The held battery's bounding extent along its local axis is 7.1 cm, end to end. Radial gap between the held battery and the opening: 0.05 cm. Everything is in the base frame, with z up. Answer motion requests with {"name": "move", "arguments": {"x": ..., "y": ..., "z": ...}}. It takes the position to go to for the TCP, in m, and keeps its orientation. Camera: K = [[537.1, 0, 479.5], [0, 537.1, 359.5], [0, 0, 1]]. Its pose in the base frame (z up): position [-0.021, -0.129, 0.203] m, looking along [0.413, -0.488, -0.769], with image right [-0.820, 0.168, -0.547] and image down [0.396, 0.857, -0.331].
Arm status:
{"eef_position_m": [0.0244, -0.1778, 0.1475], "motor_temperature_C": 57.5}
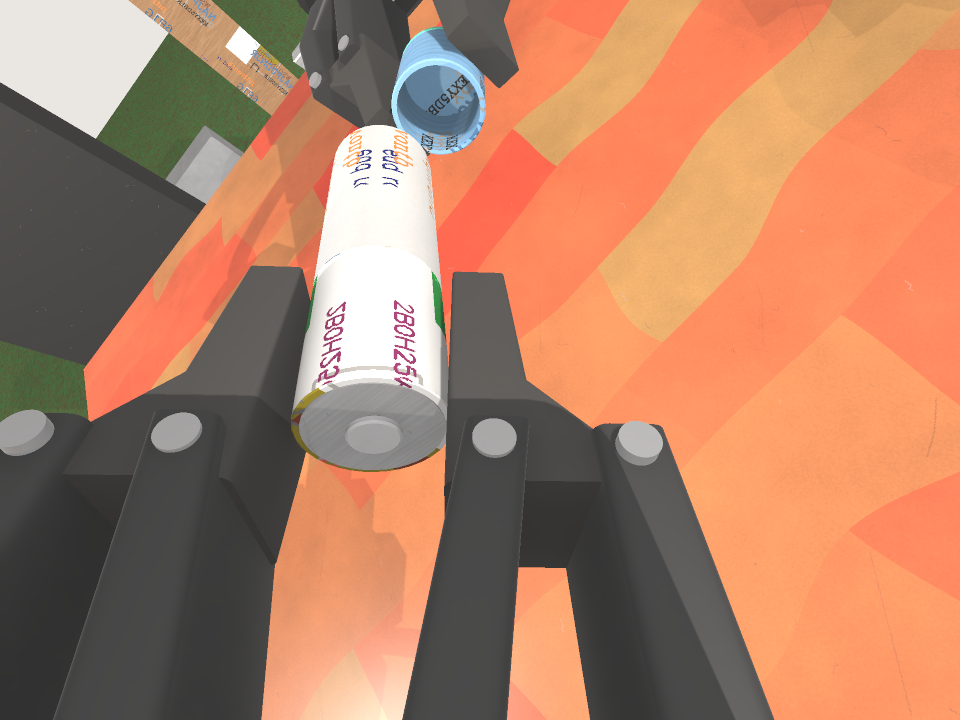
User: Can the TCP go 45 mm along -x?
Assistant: {"name": "move", "arguments": {"x": -0.0206, "y": -0.1778, "z": 0.1475}}
